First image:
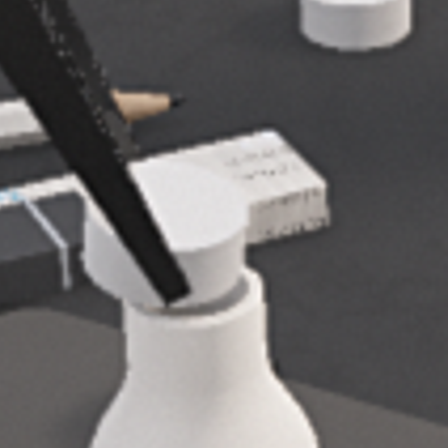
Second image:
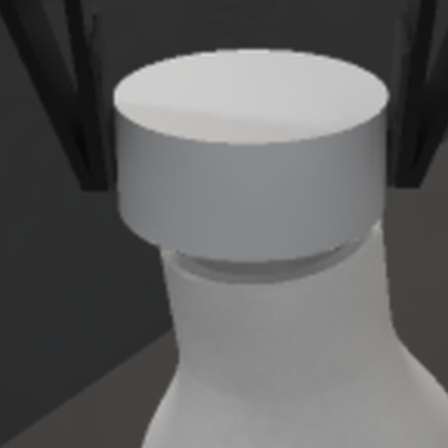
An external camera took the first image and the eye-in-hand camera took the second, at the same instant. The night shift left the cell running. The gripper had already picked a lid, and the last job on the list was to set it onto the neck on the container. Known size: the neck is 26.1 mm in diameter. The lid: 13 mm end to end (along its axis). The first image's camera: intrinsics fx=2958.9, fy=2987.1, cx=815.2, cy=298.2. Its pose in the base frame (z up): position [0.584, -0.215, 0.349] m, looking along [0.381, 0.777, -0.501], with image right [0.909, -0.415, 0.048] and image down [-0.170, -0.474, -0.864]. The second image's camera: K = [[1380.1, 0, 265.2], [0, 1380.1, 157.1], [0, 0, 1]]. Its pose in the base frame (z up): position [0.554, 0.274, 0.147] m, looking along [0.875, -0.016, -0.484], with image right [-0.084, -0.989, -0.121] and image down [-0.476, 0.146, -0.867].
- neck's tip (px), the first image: (192, 289)
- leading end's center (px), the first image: (162, 262)
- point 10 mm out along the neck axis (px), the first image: (189, 243)
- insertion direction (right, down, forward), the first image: [-0.05, 0.86, 0.50]
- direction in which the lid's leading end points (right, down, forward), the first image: [-0.20, 0.81, 0.55]
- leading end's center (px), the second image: (251, 203)
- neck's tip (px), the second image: (269, 223)
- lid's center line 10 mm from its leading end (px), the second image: (251, 119)
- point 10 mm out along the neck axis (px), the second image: (258, 148)
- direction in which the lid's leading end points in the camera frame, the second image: [0.00, 0.92, 0.38]
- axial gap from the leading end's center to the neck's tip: 6 mm
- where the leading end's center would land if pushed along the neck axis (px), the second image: (258, 248)
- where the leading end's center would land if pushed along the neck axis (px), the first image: (164, 289)
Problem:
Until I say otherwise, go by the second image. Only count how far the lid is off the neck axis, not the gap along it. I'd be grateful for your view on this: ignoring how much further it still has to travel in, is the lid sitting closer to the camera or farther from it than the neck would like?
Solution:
closer
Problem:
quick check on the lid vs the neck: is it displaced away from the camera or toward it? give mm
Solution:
toward the camera, 5 mm
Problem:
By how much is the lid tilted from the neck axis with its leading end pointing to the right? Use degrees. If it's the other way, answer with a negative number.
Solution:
-7.2
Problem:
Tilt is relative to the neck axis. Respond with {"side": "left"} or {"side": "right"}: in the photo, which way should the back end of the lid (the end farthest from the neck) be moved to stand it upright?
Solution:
{"side": "left"}
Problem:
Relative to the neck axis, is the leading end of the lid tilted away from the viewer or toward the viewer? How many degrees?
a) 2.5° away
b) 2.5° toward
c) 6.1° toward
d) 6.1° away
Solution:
c
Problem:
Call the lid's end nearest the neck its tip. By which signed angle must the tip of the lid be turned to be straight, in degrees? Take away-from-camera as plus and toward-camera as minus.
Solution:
+6.1°
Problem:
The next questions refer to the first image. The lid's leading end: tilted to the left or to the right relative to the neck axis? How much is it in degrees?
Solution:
left, 7.4°
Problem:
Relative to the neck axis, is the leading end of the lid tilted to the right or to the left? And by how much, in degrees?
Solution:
left, 7.4°
